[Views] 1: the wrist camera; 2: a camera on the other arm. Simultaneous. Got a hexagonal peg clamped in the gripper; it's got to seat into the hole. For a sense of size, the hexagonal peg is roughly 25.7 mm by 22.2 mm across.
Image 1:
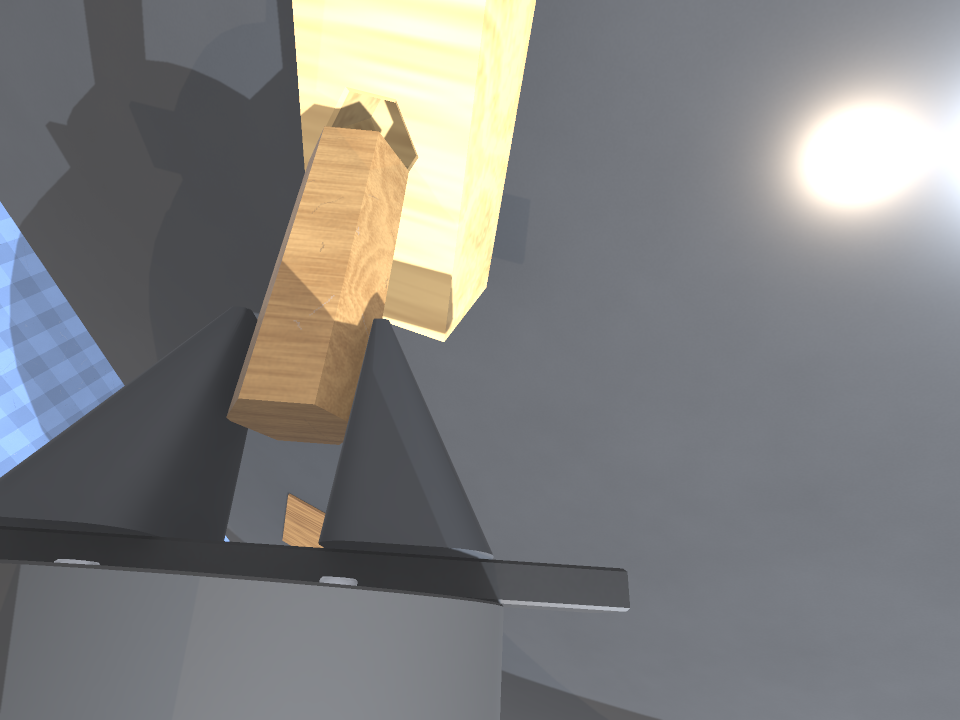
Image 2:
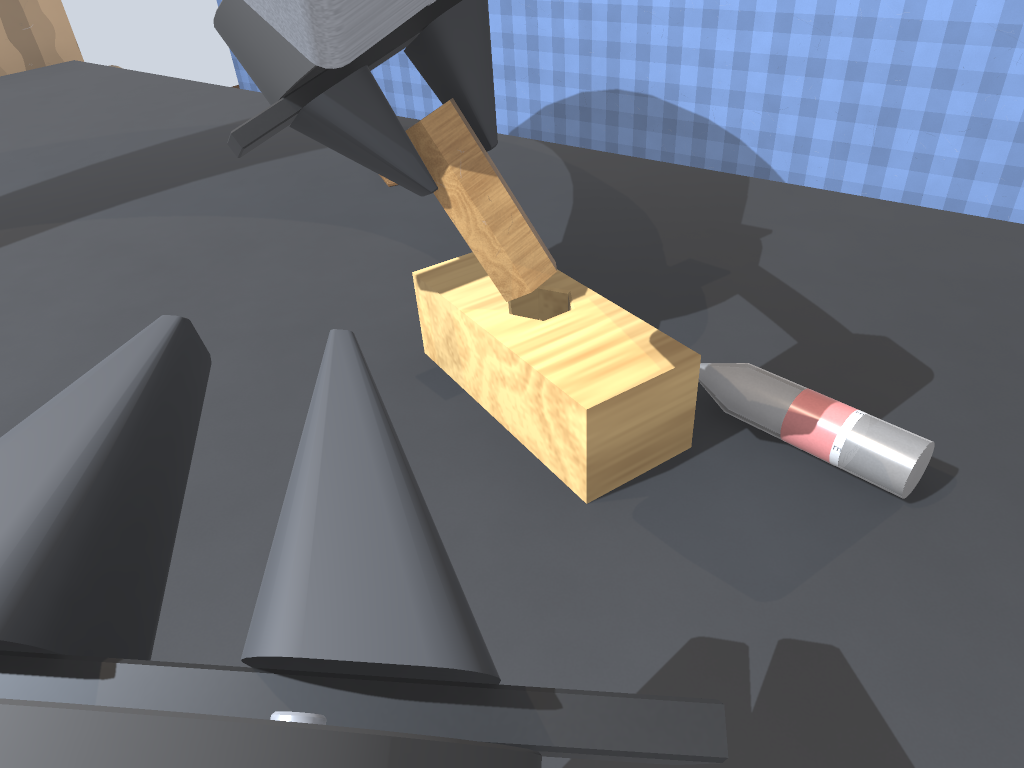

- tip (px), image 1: [358, 166]
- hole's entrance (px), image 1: [370, 144]
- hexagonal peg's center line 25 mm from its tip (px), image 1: [340, 241]
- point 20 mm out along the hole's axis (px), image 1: [325, 162]
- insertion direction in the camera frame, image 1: [0.34, -0.54, 0.77]
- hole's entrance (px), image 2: [540, 302]
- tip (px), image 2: [531, 281]
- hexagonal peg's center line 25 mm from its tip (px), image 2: [495, 226]
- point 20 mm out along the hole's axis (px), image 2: [538, 254]
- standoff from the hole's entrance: 7.6 mm
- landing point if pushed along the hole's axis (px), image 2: [532, 299]
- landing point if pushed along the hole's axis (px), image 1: [374, 159]
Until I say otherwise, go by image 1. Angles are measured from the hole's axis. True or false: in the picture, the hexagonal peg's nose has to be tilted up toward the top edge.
False
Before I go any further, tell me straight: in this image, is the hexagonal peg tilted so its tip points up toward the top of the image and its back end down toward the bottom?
Yes
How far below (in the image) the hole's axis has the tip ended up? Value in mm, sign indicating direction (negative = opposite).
+3.8
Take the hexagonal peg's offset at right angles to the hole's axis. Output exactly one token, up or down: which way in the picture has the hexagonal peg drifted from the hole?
down
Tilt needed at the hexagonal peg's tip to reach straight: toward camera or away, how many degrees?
Toward, 4°
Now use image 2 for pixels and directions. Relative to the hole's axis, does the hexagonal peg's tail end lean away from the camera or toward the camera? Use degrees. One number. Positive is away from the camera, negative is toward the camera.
+11
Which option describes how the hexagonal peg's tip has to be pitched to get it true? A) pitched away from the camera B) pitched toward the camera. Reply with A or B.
A
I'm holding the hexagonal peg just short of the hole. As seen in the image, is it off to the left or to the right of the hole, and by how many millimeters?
To the left, 3.1 mm
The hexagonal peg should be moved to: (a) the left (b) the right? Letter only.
b
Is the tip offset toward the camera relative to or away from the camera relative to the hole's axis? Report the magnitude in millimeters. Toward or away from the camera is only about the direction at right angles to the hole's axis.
away, 2.4 mm
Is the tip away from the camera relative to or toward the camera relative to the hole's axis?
away
